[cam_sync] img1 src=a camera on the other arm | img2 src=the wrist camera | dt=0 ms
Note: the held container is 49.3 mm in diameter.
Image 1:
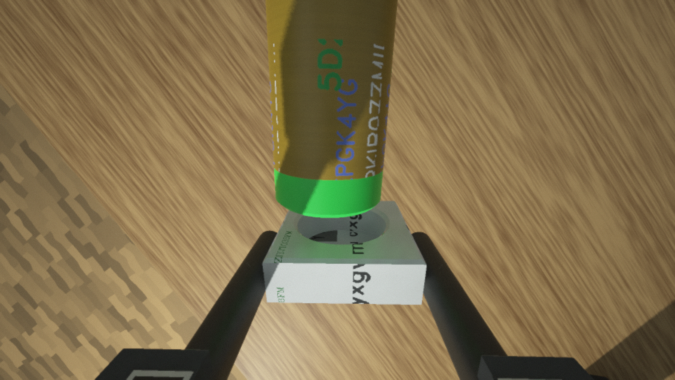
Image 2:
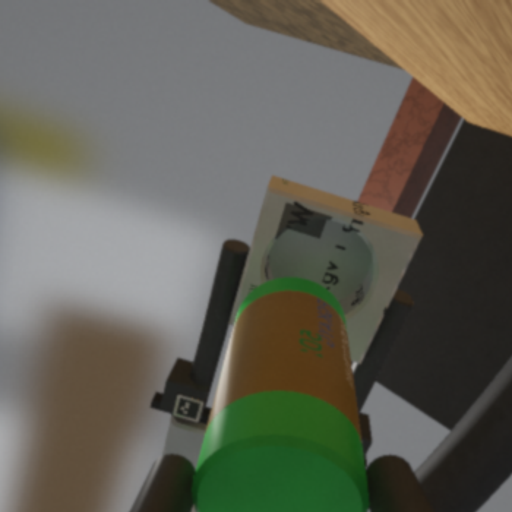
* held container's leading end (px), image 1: (328, 198)
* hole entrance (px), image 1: (341, 219)
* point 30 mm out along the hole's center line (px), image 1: (341, 168)
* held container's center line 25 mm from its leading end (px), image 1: (329, 145)
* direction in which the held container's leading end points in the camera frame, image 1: [-0.03, 0.95, 0.31]
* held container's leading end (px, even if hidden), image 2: (290, 326)
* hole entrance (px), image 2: (318, 274)
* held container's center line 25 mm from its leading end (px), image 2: (288, 355)
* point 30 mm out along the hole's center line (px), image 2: (316, 303)
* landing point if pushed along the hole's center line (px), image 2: (293, 306)
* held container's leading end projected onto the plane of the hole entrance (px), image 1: (329, 236)
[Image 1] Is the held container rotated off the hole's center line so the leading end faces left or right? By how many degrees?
left, 2°
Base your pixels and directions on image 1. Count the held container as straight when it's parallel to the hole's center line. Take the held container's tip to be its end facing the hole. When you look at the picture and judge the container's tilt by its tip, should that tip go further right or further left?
The tip should go further right.
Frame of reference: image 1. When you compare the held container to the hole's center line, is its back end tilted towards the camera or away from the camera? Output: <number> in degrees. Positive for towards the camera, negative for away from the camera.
-1
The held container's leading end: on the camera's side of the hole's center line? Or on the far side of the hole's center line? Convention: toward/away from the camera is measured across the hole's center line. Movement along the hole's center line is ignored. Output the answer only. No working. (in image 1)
camera's side
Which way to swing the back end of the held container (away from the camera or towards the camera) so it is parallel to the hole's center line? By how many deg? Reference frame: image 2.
away, 1°
